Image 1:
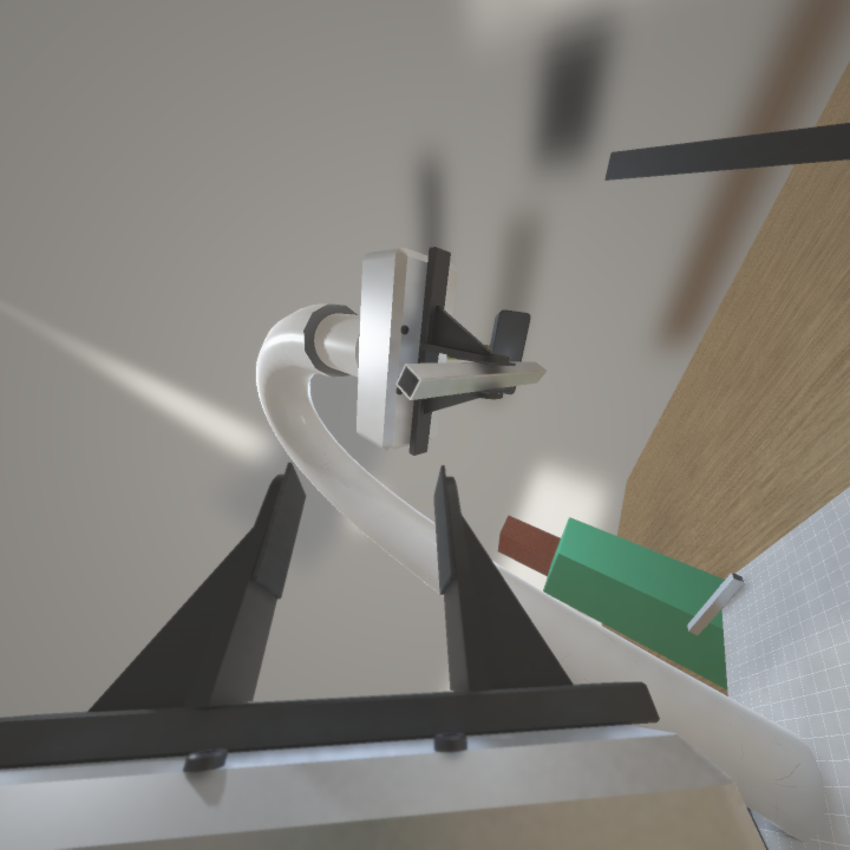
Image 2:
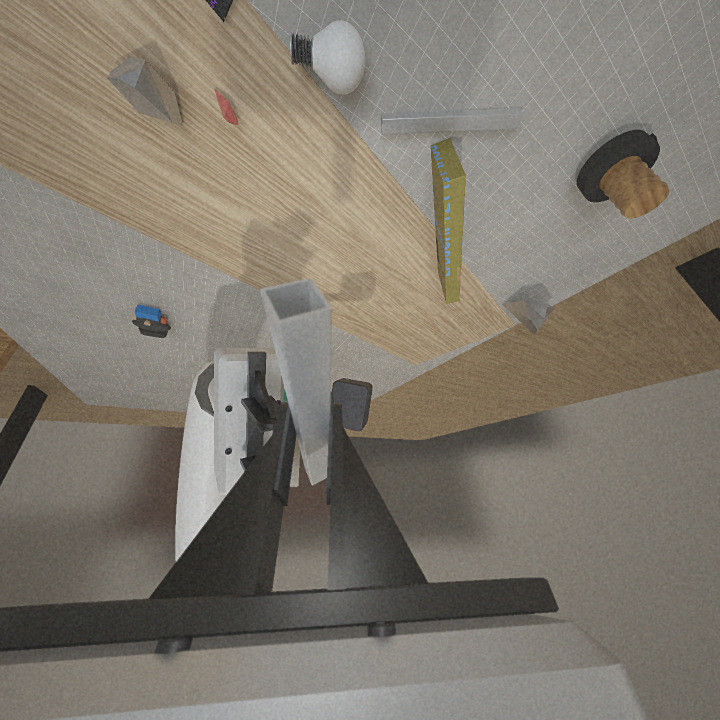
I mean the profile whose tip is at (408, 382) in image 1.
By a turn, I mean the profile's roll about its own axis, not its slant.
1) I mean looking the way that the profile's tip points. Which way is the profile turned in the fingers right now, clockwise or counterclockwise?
Counterclockwise
